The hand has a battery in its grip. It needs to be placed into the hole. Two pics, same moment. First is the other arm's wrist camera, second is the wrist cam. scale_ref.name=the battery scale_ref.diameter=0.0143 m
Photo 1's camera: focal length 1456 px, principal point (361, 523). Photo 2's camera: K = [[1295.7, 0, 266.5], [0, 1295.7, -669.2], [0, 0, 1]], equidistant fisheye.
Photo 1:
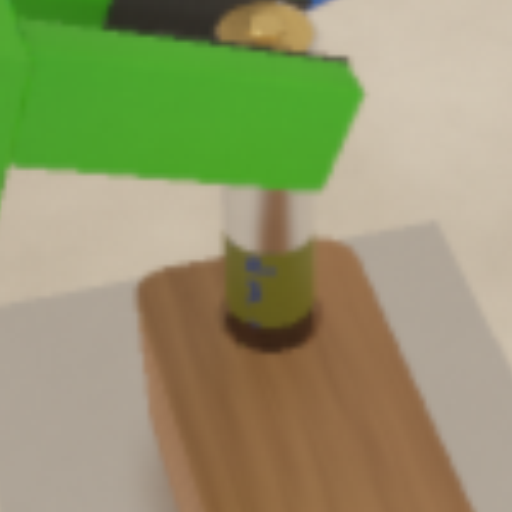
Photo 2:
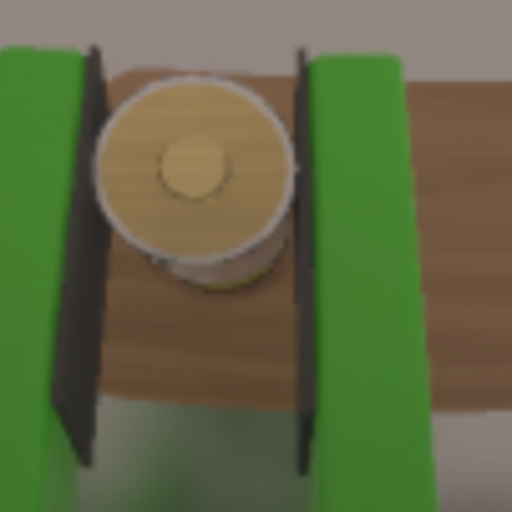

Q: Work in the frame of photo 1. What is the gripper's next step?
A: It's lined up and straight, so push it straight in.
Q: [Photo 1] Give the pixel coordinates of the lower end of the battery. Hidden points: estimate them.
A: (270, 296)
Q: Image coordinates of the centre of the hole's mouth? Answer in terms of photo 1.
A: (270, 314)
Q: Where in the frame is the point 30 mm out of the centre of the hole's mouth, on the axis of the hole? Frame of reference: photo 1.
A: (268, 171)
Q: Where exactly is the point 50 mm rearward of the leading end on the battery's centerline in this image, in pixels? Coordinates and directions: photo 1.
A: (266, 31)
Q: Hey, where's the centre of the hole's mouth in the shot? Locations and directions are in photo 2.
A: (219, 227)
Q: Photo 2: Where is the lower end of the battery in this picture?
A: (218, 224)
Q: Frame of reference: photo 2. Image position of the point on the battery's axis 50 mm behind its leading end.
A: (194, 169)
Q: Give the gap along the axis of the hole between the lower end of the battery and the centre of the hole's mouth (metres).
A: 0.0040 m
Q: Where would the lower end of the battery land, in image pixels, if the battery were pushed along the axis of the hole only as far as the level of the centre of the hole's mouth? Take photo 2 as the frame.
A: (219, 227)
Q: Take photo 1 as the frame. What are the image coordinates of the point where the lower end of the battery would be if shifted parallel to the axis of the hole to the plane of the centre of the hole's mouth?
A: (270, 314)
